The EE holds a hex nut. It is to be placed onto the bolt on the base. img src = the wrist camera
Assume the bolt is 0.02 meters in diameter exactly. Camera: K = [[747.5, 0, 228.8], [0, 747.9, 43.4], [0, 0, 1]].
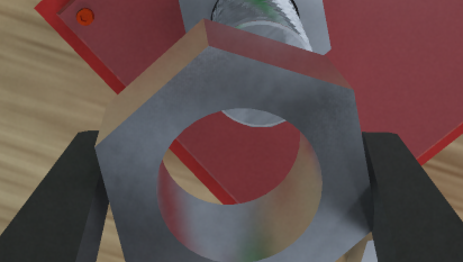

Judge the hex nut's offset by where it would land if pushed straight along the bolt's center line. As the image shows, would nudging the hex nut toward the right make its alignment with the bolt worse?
No
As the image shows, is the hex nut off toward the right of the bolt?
No
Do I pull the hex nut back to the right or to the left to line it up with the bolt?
right
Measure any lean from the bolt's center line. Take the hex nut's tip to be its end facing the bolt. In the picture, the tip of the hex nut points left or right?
left
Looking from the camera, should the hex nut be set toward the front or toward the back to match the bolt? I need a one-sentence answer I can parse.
It should be set toward the front.
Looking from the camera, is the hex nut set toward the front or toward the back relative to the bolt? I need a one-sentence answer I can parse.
It is set toward the back.
